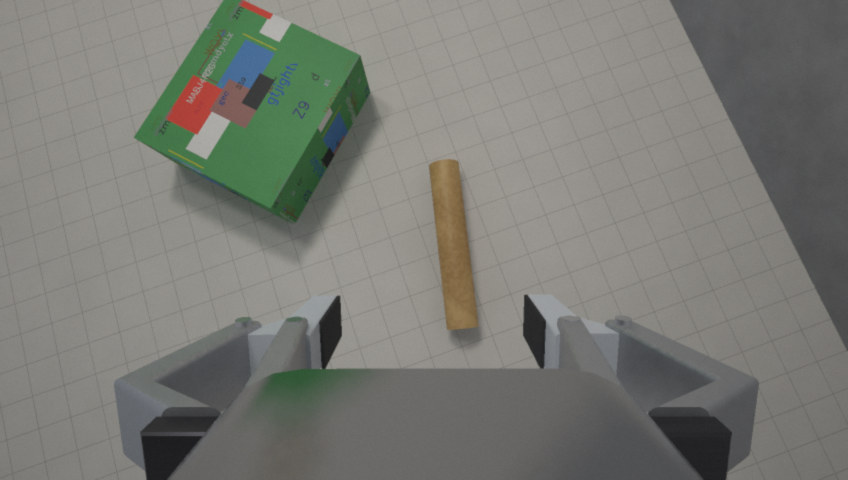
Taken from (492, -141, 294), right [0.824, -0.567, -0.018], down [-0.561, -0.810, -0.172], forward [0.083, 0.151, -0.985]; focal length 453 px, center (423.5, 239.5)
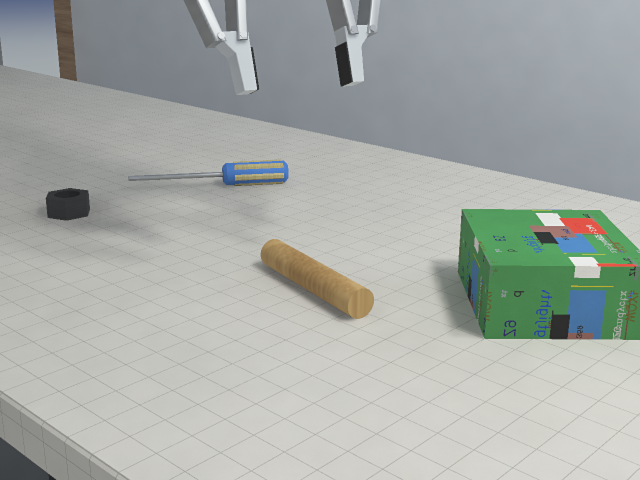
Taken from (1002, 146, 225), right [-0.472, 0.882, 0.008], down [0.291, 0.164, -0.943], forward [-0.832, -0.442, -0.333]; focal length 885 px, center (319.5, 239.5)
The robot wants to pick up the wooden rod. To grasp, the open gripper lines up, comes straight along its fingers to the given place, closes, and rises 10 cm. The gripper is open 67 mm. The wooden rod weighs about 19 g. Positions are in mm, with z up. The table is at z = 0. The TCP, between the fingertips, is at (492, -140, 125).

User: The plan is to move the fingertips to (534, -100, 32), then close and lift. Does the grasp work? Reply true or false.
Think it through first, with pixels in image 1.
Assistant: Open fingertips: (394, 220) and (508, 219)
Their height above the table: 32 mm
Way in: clear.
Between the pads: nothing. They close 10 mm short of it.
Answer: false

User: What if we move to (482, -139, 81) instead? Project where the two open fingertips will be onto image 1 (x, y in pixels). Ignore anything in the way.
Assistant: (340, 325) and (485, 325)

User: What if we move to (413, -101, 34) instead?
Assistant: (218, 338) and (336, 338)
